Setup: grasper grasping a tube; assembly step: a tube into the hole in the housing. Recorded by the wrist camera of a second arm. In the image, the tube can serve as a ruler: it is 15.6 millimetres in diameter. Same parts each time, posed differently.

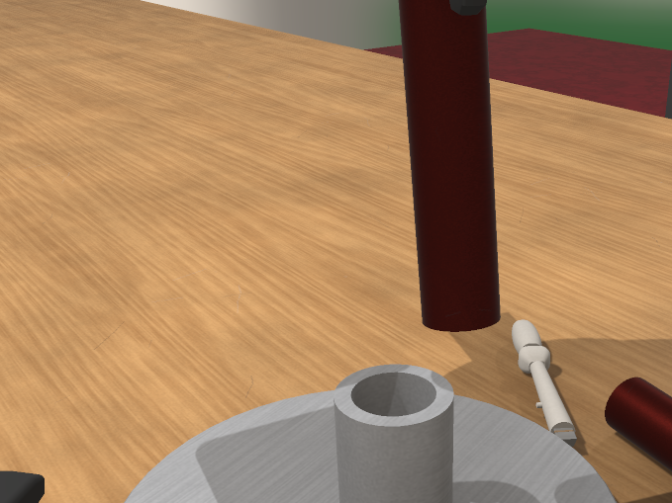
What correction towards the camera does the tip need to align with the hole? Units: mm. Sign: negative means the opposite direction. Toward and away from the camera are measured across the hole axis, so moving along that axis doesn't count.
+5

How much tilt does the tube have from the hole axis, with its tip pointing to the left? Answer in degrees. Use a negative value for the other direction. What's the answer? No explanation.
-4

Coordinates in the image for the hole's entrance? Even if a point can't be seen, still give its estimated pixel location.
(393, 393)

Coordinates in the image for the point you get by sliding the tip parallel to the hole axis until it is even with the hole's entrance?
(460, 381)

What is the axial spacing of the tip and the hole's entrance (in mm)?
14

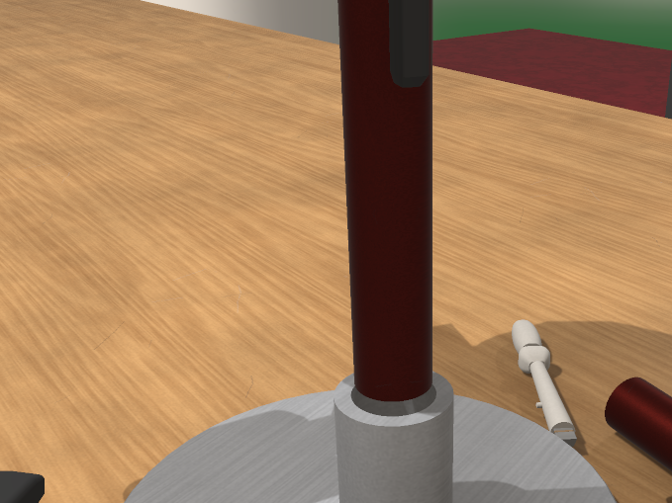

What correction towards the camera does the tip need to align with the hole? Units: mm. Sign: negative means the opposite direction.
0

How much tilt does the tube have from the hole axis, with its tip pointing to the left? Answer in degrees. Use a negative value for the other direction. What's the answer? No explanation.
0

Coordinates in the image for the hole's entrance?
(393, 393)

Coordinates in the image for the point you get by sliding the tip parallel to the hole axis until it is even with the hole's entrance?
(393, 393)

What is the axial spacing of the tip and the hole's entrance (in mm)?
3

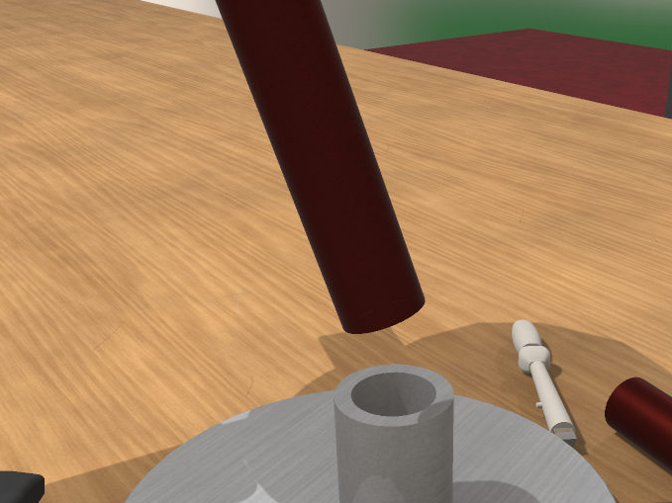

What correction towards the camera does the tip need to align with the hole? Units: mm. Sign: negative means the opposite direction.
-11

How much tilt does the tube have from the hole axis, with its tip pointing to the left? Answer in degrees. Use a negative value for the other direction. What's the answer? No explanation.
-18

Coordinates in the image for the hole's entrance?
(393, 393)

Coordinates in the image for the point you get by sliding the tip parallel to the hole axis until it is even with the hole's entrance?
(386, 422)

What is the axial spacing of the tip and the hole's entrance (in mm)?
23

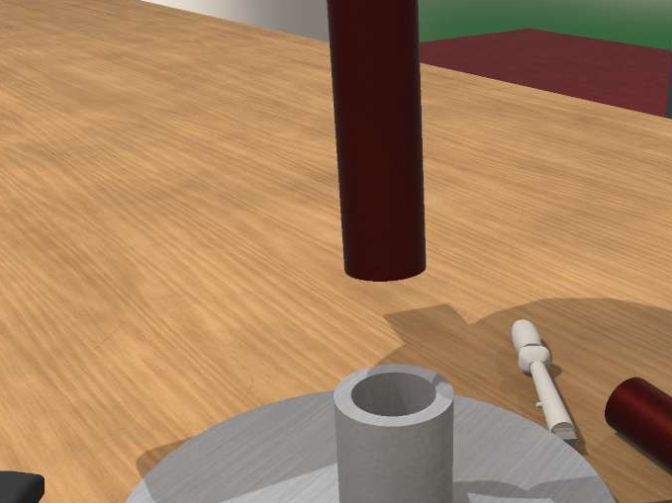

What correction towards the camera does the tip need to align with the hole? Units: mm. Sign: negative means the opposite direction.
+3

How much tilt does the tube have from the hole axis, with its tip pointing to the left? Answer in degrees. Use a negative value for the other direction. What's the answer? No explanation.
-1

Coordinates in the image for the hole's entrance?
(393, 393)

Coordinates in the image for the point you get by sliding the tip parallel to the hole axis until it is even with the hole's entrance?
(388, 386)

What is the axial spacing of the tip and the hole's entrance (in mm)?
26

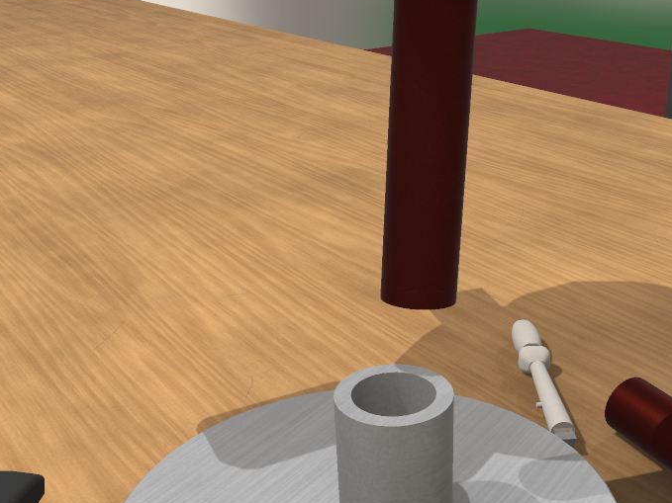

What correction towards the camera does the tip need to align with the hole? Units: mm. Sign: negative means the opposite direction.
+11

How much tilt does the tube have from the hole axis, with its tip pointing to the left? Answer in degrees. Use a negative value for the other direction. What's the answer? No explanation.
+4

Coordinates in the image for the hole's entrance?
(393, 393)

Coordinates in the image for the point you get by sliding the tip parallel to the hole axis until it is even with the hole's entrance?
(418, 365)

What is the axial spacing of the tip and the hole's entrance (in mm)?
16

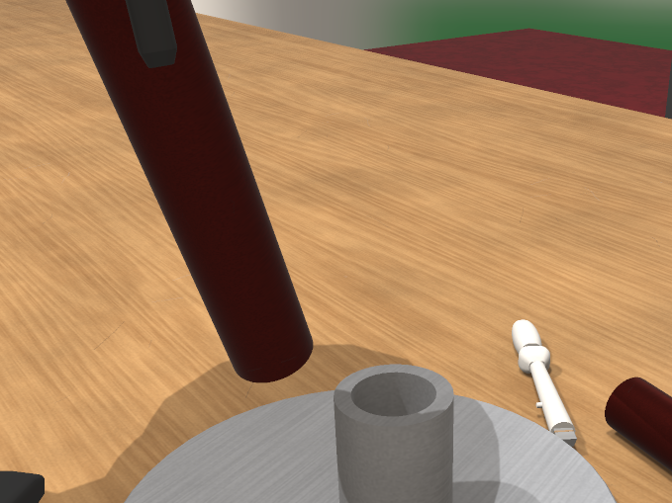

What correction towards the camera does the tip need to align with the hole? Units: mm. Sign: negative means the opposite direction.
-4

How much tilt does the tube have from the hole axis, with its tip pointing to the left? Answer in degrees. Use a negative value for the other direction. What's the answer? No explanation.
-11

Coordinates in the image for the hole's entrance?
(393, 393)

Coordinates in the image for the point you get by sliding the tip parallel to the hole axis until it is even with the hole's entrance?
(278, 410)

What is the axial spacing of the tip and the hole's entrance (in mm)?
13

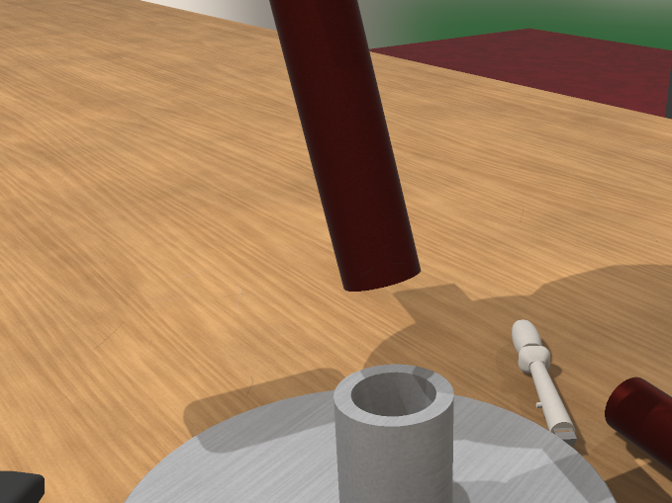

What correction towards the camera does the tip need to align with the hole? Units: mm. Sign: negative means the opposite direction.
+6

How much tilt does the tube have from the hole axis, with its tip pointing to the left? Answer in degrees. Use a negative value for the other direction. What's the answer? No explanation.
-12

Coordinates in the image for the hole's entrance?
(393, 393)

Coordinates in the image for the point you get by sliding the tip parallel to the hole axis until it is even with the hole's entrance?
(384, 377)

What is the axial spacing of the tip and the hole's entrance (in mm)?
22

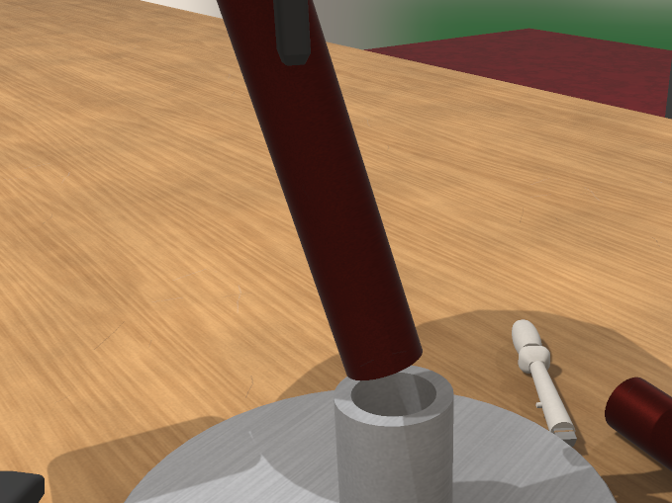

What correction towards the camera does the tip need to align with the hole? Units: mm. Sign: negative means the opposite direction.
-1

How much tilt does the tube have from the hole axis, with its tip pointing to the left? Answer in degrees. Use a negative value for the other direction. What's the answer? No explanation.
-16

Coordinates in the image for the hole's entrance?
(393, 393)

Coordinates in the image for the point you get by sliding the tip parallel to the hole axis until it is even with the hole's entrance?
(385, 397)

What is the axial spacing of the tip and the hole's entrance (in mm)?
8
